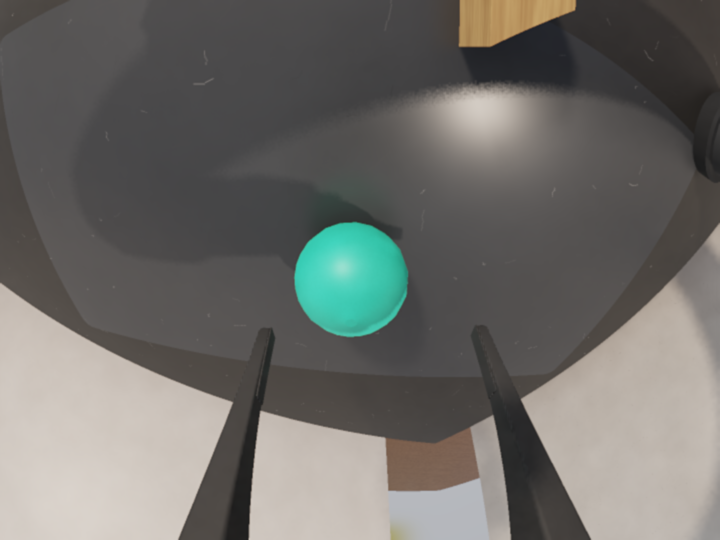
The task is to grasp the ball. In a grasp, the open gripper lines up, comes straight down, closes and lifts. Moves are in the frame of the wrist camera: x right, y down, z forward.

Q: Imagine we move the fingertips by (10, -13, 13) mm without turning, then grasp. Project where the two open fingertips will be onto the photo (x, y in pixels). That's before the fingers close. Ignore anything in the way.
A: (296, 305) and (481, 303)

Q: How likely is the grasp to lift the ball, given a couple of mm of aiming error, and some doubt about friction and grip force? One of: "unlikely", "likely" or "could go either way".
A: unlikely
